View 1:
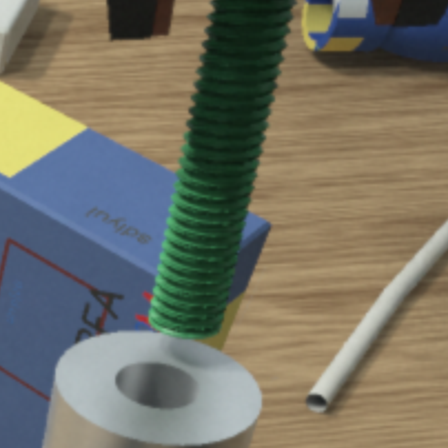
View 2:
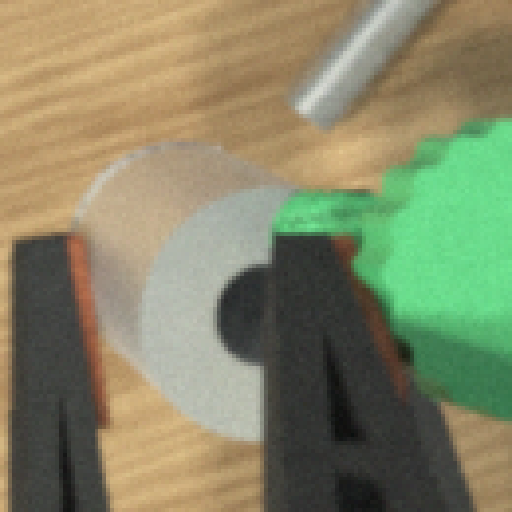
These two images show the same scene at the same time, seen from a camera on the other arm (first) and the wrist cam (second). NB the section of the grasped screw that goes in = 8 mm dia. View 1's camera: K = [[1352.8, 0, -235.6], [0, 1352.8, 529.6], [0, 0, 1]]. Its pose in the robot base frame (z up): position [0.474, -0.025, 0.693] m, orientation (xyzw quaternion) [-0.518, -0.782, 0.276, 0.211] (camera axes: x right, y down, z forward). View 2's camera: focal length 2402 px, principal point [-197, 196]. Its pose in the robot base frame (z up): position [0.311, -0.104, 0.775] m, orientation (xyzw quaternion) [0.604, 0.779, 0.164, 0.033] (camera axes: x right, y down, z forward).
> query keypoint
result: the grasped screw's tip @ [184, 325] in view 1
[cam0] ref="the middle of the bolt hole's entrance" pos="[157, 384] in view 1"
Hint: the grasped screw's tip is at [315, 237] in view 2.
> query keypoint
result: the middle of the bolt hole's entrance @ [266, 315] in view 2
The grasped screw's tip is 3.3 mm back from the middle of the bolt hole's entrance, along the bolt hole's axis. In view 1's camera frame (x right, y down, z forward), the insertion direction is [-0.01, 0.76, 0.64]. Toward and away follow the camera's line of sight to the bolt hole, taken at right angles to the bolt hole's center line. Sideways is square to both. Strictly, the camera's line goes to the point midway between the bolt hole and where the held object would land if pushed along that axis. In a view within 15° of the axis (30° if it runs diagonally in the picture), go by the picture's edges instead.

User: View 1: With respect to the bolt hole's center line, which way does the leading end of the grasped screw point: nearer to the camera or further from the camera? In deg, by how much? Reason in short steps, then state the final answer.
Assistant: If it were straight, the grasped screw would be seen about 60° from end-on
It's seen about 67° from end-on
Its tail end leans 67 - 60 = 7° further from the camera, so its leading end points nearer to the camera
=> Nearer, 7°
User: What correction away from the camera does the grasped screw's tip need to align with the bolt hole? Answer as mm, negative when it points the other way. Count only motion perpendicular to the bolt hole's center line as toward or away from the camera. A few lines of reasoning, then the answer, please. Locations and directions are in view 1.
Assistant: View 1: leading end at [184, 325], bolt hole at [157, 384]
View 2: leading end at [315, 237], bolt hole at [266, 315]
Let g be the gap along the axis, d the offset away from view 1's camera, and s the offset to the right in view 1
s ≈ 1.3 mm
In view 1 it looks 6.8 mm out along the axis: 0.84 g + 0.54 d = 6.8
In view 2 it looks -7.4 mm across the axis (down is positive): -0.93 d - 0.38 s = -7.4
Solving: g = 3.3 mm, d = 7.4 mm
=> -7.4
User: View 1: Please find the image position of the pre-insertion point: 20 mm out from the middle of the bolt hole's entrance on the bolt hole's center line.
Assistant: [197, 211]
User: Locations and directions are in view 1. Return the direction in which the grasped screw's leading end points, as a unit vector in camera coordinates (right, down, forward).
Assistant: [-0.03, 0.83, 0.55]
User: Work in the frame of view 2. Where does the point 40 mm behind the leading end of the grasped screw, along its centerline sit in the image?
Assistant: [505, 267]
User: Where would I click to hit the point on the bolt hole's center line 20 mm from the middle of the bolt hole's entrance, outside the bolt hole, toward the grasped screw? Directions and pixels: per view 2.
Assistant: [342, 367]
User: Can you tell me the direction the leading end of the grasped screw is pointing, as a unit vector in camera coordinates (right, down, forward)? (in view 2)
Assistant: [-0.09, -0.03, 1.00]
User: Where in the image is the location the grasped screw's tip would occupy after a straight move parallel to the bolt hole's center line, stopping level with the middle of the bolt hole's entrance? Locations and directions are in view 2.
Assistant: [303, 231]
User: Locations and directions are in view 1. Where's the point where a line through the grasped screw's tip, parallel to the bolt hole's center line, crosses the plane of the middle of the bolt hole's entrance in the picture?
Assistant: [177, 351]
